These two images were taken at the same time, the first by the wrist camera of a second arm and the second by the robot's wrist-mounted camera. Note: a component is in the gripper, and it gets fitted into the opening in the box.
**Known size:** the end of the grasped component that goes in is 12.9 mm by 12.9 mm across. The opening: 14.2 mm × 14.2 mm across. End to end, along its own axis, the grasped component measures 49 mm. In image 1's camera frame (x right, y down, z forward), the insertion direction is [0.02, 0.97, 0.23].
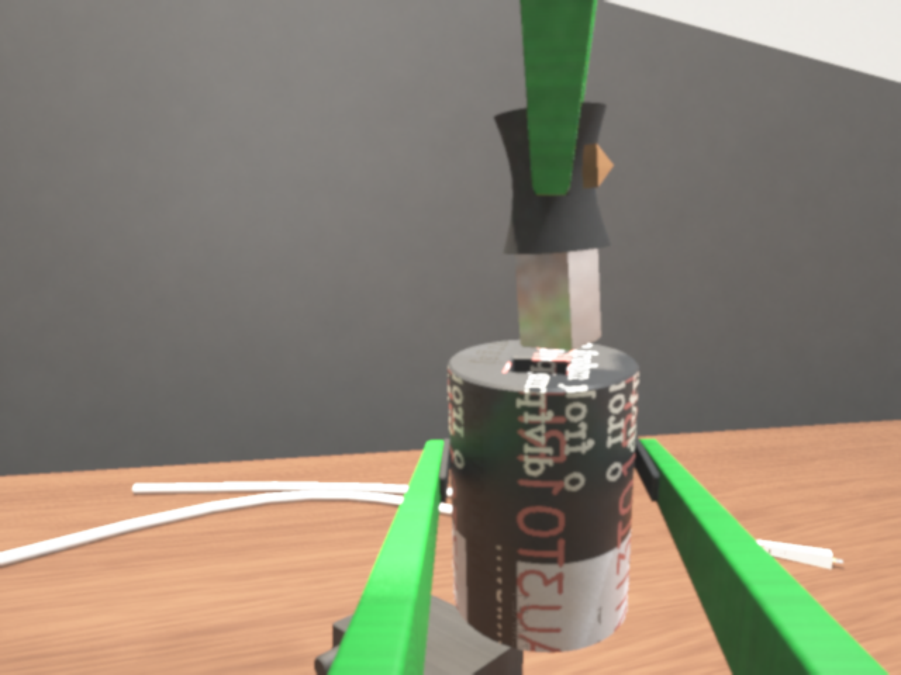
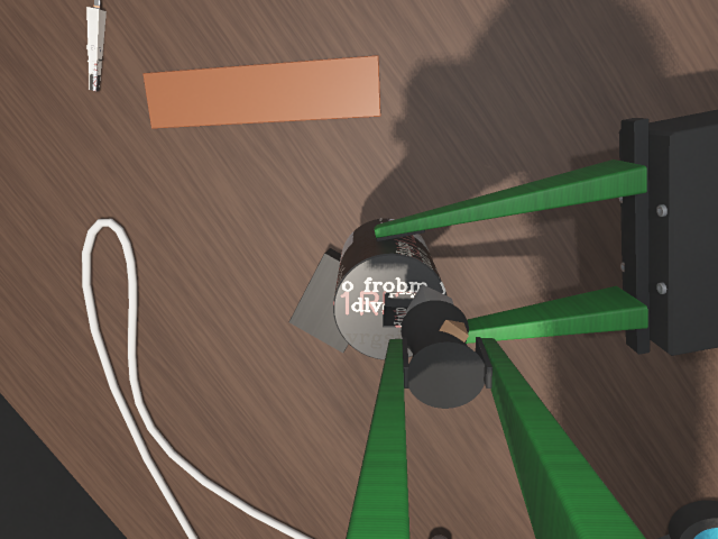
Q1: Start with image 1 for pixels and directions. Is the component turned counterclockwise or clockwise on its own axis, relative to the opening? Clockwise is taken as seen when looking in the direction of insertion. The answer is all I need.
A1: clockwise
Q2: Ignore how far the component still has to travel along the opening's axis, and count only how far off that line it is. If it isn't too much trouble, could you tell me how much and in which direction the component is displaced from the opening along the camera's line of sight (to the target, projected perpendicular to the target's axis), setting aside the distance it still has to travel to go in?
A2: 10.0 mm toward the camera
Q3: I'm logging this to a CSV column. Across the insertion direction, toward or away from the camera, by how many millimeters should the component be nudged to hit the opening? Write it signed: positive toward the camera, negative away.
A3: -10.0
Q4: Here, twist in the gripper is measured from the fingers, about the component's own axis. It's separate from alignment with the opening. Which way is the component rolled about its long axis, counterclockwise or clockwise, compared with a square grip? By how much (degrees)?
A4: clockwise, 28.8°
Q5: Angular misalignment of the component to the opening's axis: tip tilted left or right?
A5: right
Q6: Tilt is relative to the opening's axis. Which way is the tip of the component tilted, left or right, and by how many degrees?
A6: Right, 3.7 degrees
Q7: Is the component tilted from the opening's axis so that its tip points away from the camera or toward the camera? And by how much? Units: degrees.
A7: toward, 0.8°
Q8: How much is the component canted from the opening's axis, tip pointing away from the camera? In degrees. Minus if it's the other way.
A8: -0.8
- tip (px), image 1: [561, 342]
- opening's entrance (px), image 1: [538, 365]
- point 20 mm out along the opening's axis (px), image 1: [539, 282]
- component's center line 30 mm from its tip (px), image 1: [554, 205]
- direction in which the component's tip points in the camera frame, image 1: [0.08, 0.97, 0.21]
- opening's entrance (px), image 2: [401, 310]
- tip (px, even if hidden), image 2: [428, 304]
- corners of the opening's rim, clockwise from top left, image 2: [384, 293], [419, 293], [418, 326], [383, 326]
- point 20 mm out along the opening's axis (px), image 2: [405, 331]
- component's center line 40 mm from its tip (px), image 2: [442, 360]
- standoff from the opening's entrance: 0.80 cm
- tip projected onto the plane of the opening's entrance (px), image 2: [425, 296]
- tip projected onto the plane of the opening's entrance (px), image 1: [560, 377]
